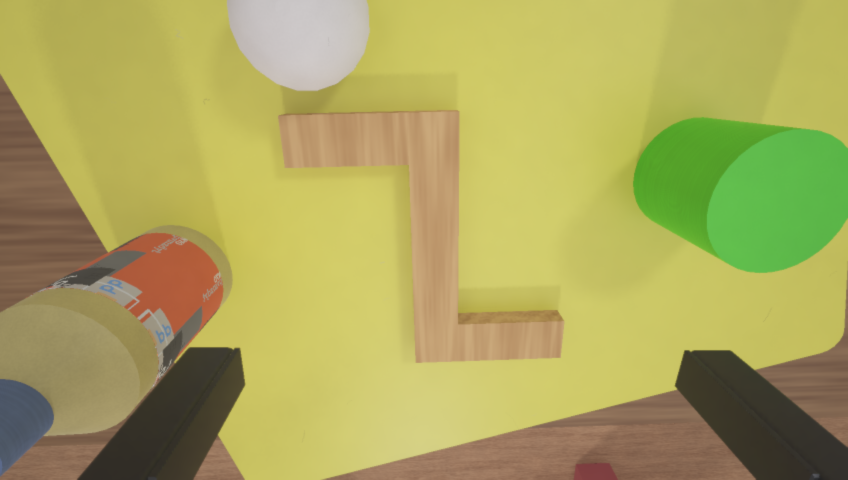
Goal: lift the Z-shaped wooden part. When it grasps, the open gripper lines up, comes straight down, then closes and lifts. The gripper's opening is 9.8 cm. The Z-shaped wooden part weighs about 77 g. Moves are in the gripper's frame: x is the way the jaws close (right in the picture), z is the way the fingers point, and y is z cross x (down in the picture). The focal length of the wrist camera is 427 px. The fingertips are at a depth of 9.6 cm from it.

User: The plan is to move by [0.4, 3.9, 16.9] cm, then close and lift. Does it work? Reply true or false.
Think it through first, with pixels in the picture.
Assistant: Open fingertips: [358, 250] and [513, 252]
Their height above the table: 0.7 cm
Way in: clear.
The fingers overlap it by 0.8 cm from their tips.
Width at the pads: 2.8 cm
Once gripped, the pads press on it head-on.
Weight: about 77 g
Center of mass: [434, 246], 0.3 cm horizontally from the middle of where it's gripped
The pads can hold that.
Answer: true

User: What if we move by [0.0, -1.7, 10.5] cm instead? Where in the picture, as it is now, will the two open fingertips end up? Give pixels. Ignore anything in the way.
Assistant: [327, 184] and [548, 188]

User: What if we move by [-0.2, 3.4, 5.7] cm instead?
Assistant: [306, 347] and [565, 349]
